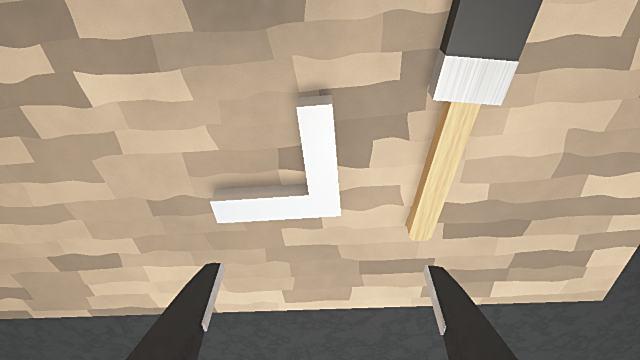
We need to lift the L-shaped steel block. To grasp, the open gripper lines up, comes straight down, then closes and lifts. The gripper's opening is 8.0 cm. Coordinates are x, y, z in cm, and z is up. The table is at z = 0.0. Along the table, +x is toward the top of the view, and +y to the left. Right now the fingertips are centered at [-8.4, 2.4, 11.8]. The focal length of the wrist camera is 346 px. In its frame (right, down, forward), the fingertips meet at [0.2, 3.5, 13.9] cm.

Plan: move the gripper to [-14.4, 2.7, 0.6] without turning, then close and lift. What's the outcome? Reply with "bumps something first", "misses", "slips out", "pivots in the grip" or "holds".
bumps something first
